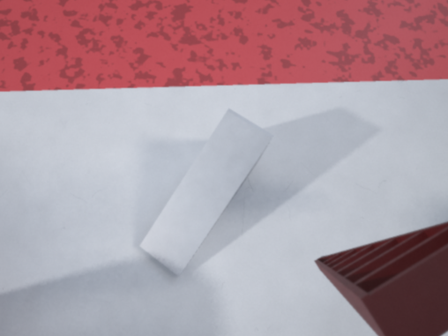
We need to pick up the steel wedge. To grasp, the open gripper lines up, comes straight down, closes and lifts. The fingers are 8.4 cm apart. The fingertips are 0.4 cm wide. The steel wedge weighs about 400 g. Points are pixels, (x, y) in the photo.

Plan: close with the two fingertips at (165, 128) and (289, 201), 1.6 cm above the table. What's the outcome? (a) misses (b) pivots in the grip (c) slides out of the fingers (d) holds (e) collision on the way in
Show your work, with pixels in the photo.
Way in: clear.
The fingers overlap it by 1.7 cm from their tips.
Width at the pads: 2.7 cm
Once gripped, the pads press on it head-on.
Weight: about 400 g
Center of mass: (215, 180), 1.2 cm horizontally from the middle of where it's gripped
The pads can hold that.
Answer: d
